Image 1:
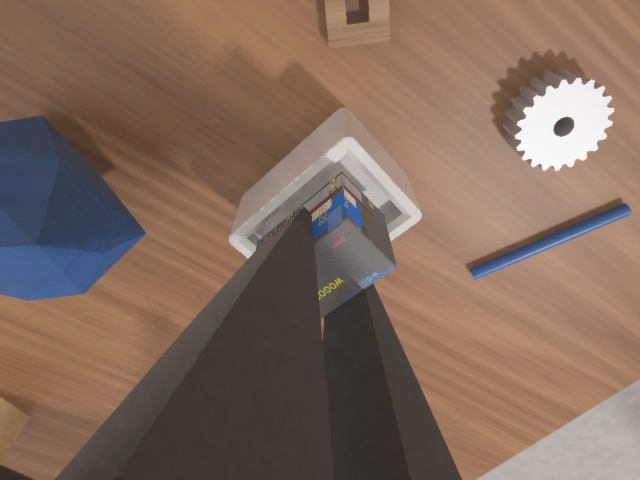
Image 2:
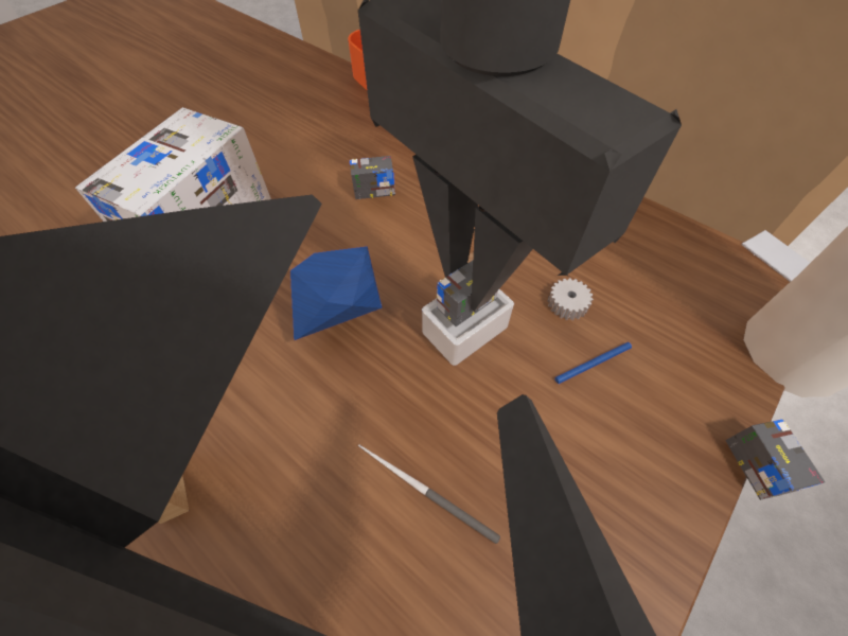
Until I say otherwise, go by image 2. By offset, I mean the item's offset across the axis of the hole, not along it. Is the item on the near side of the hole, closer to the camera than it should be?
No

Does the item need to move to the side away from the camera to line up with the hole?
No

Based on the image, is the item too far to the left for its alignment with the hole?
Yes

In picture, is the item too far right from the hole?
No

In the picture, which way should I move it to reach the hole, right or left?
right
